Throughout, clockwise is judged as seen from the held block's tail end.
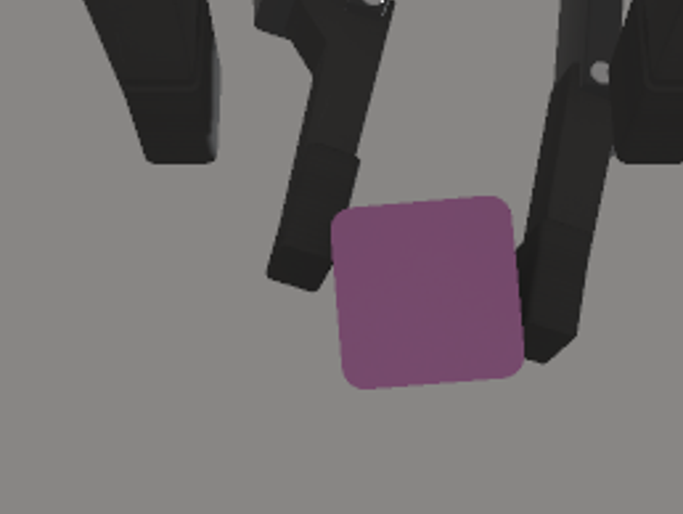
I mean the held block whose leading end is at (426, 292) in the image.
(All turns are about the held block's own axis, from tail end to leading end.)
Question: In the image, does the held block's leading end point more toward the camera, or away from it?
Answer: Toward
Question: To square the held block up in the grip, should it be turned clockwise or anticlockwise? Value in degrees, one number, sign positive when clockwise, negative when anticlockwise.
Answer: -22
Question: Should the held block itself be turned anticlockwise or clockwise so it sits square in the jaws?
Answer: Anticlockwise
